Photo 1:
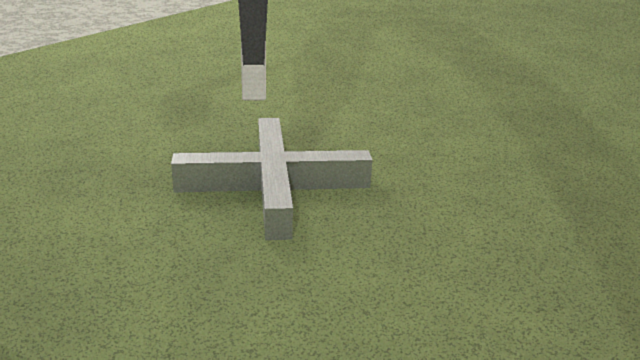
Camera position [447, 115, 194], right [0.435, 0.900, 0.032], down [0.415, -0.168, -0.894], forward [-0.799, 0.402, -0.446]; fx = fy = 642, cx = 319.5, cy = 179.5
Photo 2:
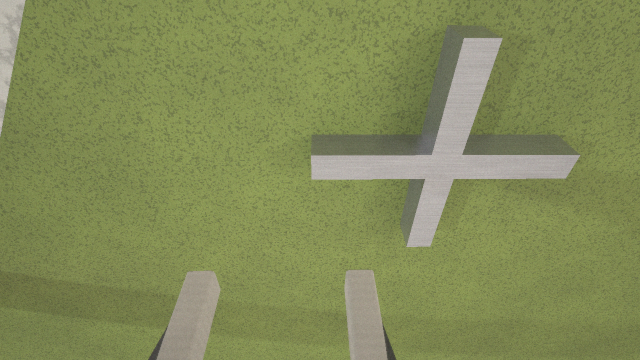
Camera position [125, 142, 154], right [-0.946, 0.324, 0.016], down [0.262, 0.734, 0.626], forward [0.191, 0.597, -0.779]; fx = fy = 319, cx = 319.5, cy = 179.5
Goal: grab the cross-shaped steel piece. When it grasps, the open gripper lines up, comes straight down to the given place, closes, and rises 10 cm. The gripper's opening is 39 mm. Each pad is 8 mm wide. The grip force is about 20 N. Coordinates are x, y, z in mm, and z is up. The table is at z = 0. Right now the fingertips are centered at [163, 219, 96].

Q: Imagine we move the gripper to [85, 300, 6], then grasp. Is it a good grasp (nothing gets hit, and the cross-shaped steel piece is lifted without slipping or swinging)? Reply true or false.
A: false

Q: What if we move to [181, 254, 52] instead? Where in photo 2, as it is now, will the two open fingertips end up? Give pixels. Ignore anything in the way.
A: [244, 246] and [323, 245]

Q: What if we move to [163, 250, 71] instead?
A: [269, 268] and [360, 268]

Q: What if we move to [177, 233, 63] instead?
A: [224, 236] and [316, 235]
